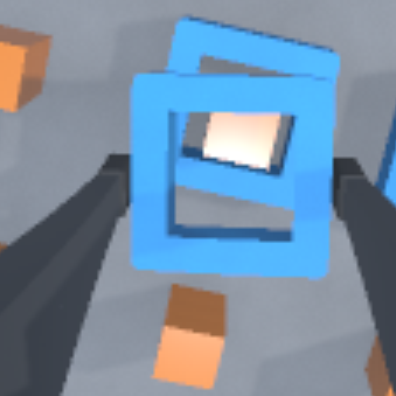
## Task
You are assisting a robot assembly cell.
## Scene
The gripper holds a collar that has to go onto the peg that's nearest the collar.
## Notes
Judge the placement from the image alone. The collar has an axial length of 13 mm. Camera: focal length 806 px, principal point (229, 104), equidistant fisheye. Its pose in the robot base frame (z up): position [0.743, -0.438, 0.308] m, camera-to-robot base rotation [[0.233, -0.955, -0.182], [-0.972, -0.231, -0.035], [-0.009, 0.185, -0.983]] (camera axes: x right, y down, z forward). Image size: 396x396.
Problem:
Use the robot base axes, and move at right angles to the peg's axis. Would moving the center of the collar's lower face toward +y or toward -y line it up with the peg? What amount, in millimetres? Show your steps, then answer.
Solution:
Move to the right ≈ 1.7 mm, along [0.23, -0.97, 0.00]
Move toward the bottom of the picture ≈ -6.9 mm, along [-0.97, -0.23, 0.00]
y: 1.7 × -0.97 + -6.9 × -0.23 = -0.1 mm
Answer: -y, 0.1 mm
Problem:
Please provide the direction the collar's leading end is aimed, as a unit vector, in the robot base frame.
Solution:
[-0.10, -0.11, -0.99]
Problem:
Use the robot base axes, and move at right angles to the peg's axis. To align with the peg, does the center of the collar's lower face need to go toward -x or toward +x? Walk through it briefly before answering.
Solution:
Move to the right ≈ 1.7 mm, along [0.23, -0.97, 0.00]
Move toward the bottom of the picture ≈ -6.9 mm, along [-0.97, -0.23, 0.00]
x: 1.7 × 0.23 + -6.9 × -0.97 = 7.1 mm
Answer: +x
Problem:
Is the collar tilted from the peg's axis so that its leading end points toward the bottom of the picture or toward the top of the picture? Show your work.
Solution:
Leading end at (235, 168)
10 mm back along its center line: (231, 175)
If it were straight, that would be at (235, 180)
The difference has a component of 5.0 px toward the top of the picture
At about 4.23 px/mm, that's 5.0 / 4.23 = 1.2 mm
Its back end leans asin(1.2 / 10) = 7° that way, so its leading end points toward the bottom of the picture
Answer: Down
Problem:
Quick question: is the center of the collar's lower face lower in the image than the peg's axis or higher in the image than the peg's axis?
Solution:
Lower
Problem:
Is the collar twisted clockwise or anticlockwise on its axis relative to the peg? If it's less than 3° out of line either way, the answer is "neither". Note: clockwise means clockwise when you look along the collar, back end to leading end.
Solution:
Anticlockwise
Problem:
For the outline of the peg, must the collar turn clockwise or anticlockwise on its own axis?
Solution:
Clockwise
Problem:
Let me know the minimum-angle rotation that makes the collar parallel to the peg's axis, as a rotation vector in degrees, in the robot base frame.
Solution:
[6, -6, 0]
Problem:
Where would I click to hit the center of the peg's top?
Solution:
(242, 130)
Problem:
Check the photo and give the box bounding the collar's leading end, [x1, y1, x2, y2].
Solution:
[142, 71, 333, 263]
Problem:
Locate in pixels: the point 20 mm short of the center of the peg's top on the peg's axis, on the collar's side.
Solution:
(243, 149)
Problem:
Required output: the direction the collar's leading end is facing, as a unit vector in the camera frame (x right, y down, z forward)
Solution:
[0.09, -0.07, 0.99]
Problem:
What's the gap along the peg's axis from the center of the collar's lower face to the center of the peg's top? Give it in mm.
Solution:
Can't tell exactly from nearly end-on: roughly 0 to 19 mm. A look from the side would help.
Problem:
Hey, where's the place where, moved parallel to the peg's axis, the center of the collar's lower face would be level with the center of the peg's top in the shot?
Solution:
(235, 156)
